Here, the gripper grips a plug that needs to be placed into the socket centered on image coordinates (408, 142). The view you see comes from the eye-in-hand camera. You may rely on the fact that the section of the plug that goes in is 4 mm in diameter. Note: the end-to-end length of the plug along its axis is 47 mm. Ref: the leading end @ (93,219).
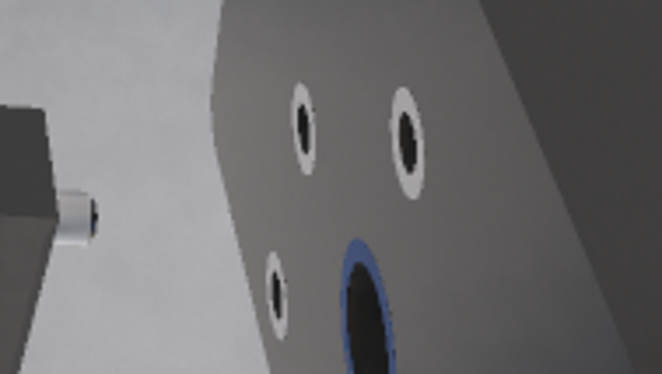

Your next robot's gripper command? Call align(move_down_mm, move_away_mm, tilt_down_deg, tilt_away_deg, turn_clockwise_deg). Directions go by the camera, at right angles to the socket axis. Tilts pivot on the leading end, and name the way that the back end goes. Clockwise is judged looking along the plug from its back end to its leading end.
align(-4.8, -12.6, 5, 5, 0)
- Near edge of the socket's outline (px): (416,142)
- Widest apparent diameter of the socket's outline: 63 px
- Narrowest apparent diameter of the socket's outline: 17 px
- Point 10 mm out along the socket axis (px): (266,146)
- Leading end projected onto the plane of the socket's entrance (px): (368,211)
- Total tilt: 7.0°
